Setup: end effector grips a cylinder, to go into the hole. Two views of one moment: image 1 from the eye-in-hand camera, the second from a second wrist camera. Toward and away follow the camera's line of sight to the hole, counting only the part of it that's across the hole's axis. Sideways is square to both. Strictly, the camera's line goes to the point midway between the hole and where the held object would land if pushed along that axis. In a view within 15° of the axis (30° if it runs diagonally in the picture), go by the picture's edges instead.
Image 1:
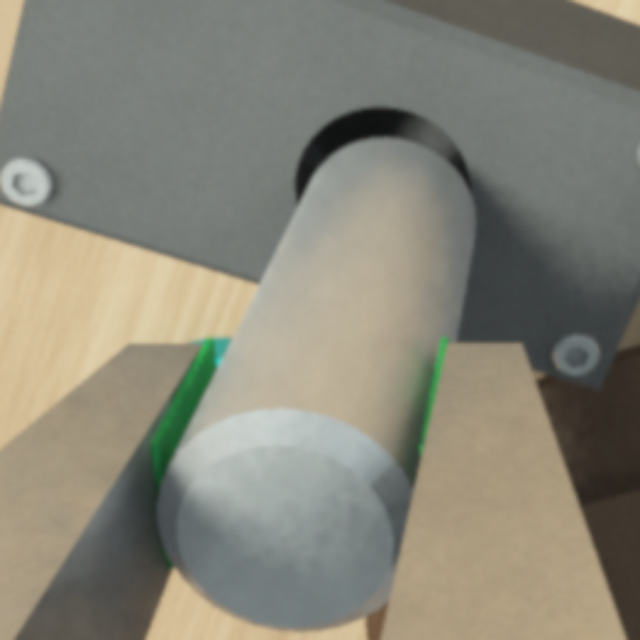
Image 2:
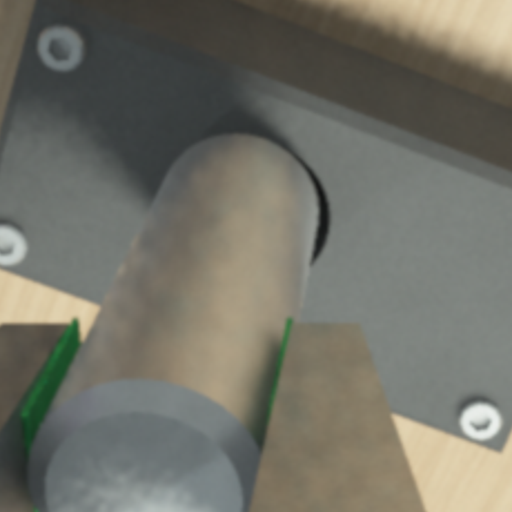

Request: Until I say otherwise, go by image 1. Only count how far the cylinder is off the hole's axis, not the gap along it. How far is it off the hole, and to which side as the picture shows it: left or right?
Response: 1.5 mm to the right
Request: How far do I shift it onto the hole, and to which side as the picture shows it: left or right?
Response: 1.5 mm to the left
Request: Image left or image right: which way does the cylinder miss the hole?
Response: Image right
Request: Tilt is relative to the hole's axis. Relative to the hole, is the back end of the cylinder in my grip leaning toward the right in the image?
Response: No
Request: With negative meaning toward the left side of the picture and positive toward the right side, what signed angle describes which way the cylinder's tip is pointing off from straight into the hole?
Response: +3°
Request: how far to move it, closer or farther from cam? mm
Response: closer, 2.1 mm
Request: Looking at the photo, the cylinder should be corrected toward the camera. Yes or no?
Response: Yes
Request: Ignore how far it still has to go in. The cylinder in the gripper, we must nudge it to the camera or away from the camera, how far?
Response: To the camera, 2.1 mm.
